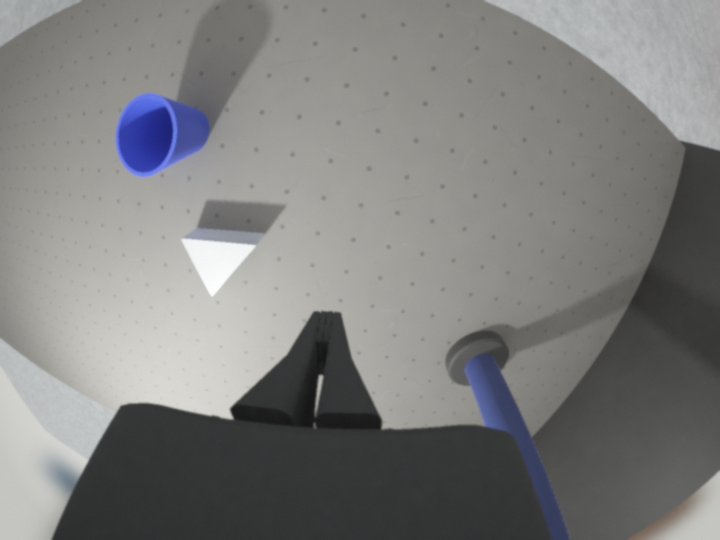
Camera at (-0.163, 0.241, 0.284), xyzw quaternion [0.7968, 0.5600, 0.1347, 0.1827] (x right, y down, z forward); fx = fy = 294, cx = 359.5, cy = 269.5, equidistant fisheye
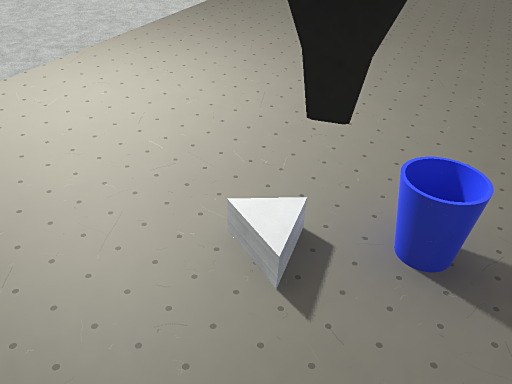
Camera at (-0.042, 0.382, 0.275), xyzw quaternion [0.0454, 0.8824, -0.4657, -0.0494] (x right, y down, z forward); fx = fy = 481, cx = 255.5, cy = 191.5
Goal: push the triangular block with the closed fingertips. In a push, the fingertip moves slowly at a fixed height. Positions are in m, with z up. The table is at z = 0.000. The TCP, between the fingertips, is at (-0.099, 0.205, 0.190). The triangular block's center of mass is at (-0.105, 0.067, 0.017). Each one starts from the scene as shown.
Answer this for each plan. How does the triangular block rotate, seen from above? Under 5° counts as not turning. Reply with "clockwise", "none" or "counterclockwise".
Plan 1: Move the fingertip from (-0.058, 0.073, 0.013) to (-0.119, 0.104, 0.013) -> counterclockwise
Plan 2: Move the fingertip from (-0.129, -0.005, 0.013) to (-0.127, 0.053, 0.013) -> clockwise
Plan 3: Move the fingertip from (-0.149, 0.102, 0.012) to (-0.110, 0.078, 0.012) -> clockwise
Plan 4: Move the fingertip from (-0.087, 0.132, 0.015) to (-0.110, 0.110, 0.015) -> counterclockwise
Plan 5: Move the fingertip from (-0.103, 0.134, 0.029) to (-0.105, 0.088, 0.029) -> none
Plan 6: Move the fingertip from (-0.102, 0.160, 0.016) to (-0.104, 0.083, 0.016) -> none
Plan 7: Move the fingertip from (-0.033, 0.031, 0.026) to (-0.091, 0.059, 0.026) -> clockwise
